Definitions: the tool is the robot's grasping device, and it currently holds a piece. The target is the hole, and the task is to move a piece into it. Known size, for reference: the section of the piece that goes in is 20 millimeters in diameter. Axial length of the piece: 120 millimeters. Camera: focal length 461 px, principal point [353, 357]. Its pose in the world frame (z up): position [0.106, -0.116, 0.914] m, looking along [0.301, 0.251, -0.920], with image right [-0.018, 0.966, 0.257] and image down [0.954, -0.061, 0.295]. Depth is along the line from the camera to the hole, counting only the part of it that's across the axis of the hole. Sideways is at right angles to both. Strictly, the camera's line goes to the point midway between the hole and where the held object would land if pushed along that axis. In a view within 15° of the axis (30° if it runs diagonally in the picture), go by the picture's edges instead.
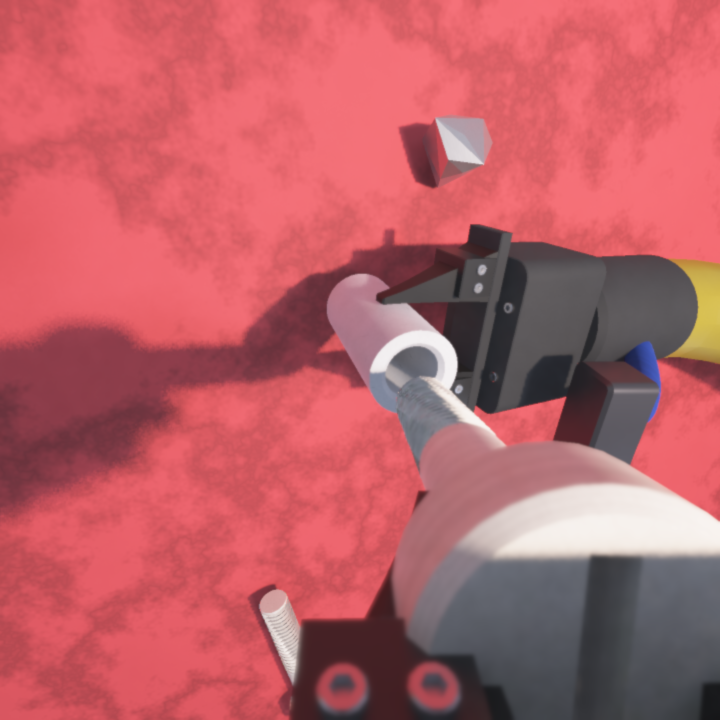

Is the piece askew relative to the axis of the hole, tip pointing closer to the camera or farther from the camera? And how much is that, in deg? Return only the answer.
24 deg farther
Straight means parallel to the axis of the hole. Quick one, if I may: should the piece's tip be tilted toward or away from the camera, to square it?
Toward
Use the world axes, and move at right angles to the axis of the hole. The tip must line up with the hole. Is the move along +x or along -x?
-x
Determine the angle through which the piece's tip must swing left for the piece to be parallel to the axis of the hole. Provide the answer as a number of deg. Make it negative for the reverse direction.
1
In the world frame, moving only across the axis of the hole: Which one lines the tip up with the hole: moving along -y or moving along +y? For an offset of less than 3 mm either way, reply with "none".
none
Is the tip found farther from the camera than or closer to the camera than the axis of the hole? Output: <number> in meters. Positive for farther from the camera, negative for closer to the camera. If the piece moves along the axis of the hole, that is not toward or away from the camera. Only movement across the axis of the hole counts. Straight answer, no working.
0.0021
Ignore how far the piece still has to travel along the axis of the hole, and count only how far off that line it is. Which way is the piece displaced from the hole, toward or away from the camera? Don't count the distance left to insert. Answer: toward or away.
away
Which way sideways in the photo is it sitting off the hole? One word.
left
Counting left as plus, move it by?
-3.9 mm
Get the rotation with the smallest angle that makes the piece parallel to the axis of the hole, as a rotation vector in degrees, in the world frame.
[-15, 18, 2]
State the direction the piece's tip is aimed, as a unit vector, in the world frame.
[0.18, 0.26, -0.95]
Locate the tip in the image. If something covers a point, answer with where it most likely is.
[422, 403]
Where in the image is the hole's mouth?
[413, 374]
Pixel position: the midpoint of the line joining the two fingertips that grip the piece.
[487, 502]
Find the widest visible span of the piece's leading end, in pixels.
51
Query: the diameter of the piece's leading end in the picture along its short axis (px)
49
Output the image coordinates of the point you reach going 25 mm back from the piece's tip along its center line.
[434, 421]
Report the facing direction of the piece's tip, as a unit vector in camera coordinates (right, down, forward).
[0.00, -0.13, 0.99]
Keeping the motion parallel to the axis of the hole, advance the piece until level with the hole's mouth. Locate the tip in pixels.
[408, 384]
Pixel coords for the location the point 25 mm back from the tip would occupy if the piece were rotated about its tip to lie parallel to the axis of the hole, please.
[454, 444]
